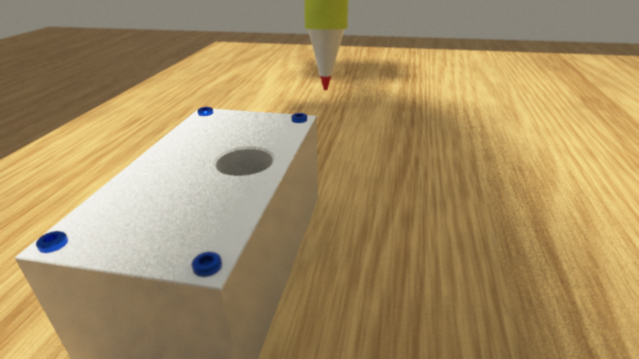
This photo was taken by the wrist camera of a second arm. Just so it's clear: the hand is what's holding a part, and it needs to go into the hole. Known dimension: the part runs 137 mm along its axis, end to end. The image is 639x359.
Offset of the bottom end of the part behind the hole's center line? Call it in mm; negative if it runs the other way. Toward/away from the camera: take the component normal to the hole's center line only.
3.6
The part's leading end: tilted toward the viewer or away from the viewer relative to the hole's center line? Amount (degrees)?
7° toward
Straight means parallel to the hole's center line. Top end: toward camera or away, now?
away
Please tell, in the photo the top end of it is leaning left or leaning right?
right
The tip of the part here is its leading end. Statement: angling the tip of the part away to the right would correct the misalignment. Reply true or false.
true
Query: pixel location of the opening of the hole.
(244, 160)
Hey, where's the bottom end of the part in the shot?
(325, 90)
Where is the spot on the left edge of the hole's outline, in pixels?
(215, 161)
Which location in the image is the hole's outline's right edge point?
(272, 158)
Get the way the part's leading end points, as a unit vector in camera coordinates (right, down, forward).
[0.00, 0.91, 0.41]
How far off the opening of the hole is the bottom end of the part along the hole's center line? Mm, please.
20.4 mm
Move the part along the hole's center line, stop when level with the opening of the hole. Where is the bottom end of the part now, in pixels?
(326, 149)
